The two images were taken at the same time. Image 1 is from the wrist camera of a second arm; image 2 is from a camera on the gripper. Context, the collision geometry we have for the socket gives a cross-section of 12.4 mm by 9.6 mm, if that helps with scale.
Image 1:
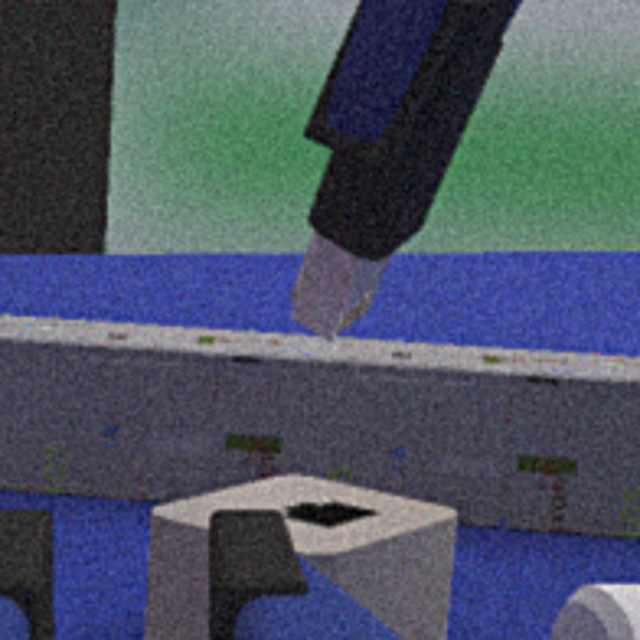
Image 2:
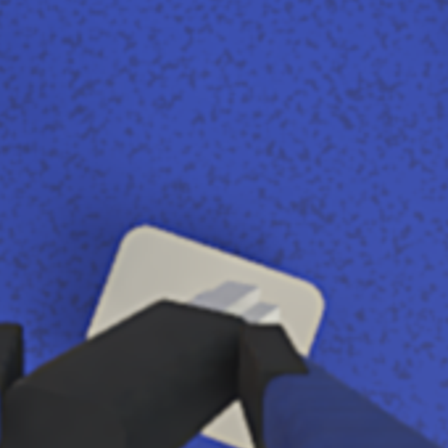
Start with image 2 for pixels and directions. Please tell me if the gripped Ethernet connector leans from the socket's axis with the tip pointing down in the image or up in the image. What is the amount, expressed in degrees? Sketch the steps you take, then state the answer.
Tip at [240, 319]
50 mm back along its center line: [68, 438]
If it were straight, that would be at [238, 270]
The difference has a component of 161.9 px down in the image
At about 9.61 px/mm, that's 161.9 / 9.61 = 16.8 mm
Its upper end leans asin(16.8 / 50) = 20° that way, so its tip points up in the image
Final answer: up, 20°

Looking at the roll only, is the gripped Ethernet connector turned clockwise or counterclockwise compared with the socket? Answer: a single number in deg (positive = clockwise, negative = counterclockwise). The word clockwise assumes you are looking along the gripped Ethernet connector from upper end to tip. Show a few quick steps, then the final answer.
Across its tip, its midline runs from [237, 347] to [243, 290]
Matched to the socket, that would run from [233, 345] to [248, 291]
So it's rolled about 10° counterclockwise
Final answer: -10

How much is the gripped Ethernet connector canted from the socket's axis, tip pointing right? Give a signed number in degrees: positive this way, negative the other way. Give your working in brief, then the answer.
Tip at [240, 319]
50 mm back along its center line: [68, 438]
If it were straight, that would be at [238, 270]
The difference has a component of 175.7 px left
At about 9.53 px/mm, that's 175.7 / 9.53 = 18.4 mm
Its upper end leans asin(18.4 / 50) = 22° that way, so its tip points right
Final answer: 22

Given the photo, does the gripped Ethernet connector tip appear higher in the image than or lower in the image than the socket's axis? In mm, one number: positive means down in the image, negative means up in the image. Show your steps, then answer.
Tip at [240, 319], socket at [199, 357]
Gap along the axis ≈ 26.3 mm
Pushed straight in, it lands at [241, 334]
Its miss has a component of 23.4 px up in the image
Scale that way ≈ 5.9 px/mm
Offset = 23.4 / 5.9 = 4.0 mm
Final answer: -4.0

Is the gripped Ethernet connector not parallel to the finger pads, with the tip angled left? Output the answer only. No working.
no
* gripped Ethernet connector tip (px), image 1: [329, 314]
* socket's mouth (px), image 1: [331, 514]
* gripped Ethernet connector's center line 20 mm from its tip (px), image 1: [376, 194]
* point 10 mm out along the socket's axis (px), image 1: [336, 443]
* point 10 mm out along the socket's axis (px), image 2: [197, 354]
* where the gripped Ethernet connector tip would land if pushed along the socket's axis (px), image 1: [315, 500]
